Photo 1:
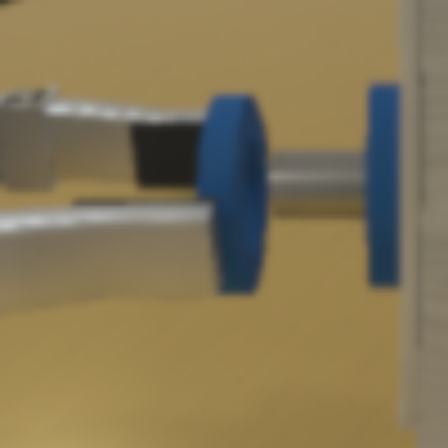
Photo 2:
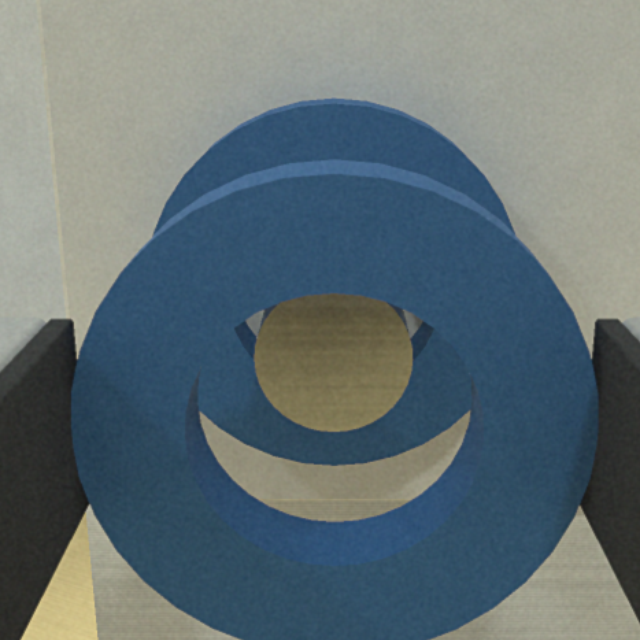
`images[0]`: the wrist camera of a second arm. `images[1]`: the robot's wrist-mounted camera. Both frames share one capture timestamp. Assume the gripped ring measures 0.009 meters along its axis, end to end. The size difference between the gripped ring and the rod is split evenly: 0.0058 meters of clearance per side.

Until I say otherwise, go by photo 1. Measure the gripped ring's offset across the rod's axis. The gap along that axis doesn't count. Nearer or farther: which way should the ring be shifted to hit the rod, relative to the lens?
Nearer

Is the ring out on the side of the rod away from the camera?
Yes

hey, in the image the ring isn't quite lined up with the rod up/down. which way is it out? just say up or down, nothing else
down
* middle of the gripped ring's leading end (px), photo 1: [253, 195]
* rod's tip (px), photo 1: [273, 185]
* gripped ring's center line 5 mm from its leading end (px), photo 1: [234, 195]
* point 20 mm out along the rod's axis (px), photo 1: [197, 185]
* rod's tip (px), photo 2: [333, 359]
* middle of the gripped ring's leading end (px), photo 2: [334, 401]
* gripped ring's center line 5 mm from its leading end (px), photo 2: [334, 420]
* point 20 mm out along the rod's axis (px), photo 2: [332, 436]
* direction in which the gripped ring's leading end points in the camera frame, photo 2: [0.01, -0.31, 0.95]
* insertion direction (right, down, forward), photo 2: [0.00, -0.31, 0.95]
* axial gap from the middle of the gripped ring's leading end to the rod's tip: 0.55 cm
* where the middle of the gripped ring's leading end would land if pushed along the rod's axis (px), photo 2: [334, 381]
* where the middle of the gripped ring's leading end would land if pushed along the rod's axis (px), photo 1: [274, 195]

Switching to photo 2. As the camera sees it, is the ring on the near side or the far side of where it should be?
the far side

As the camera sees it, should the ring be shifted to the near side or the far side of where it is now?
the near side
